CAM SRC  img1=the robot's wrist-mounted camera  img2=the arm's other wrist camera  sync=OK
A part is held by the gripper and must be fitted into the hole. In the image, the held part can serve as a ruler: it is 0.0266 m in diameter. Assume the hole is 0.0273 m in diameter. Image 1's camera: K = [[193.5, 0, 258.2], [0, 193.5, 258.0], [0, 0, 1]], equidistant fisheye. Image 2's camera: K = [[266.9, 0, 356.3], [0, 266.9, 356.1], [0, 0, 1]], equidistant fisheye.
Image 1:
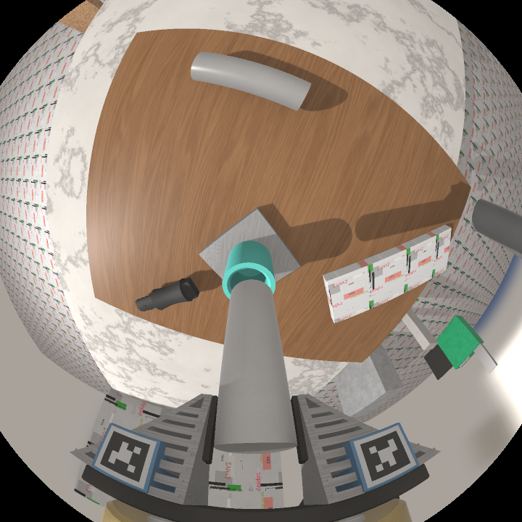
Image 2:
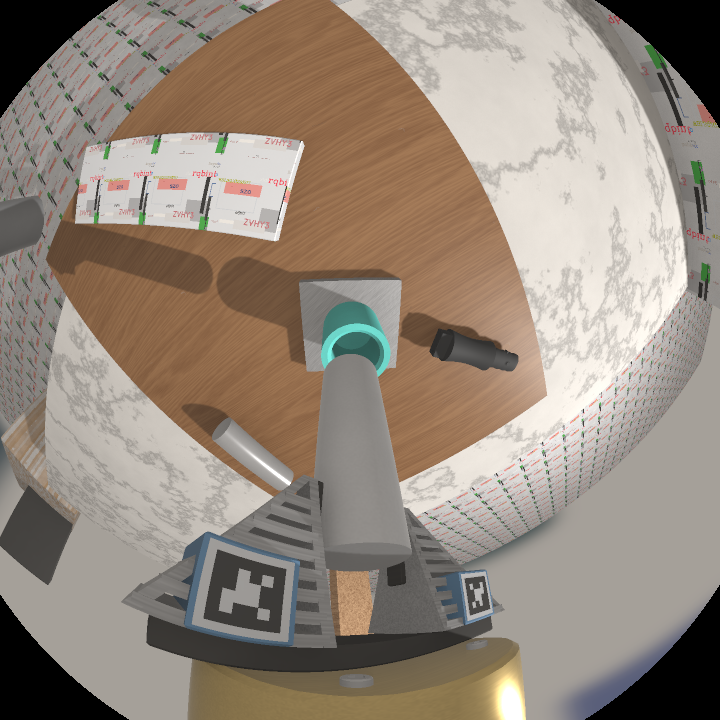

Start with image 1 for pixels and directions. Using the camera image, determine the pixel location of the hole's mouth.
(248, 286)
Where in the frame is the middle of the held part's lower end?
(251, 297)
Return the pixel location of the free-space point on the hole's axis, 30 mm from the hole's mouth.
(247, 314)
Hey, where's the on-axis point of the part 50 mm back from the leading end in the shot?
(253, 365)
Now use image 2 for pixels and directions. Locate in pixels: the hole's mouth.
(356, 356)
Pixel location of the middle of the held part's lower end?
(350, 377)
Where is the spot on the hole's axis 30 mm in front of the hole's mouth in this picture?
(361, 387)
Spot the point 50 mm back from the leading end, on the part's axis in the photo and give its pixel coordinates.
(354, 457)
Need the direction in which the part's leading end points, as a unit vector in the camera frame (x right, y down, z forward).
[-0.05, -0.49, 0.87]
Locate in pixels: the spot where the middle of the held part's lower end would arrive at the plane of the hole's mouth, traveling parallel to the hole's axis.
(348, 359)
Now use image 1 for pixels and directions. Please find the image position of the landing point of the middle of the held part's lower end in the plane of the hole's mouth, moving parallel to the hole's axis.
(252, 281)
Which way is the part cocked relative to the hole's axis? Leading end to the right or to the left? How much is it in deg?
left, 1.2 degrees
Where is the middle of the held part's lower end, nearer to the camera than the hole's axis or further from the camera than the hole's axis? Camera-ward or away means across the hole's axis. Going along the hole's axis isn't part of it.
nearer
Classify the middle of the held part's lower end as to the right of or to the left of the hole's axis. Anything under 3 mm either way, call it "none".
none
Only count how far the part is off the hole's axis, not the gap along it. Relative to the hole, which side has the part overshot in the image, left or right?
Right
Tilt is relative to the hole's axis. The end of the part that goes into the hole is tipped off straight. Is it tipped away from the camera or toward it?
away
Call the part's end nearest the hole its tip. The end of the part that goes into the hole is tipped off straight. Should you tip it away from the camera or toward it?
toward
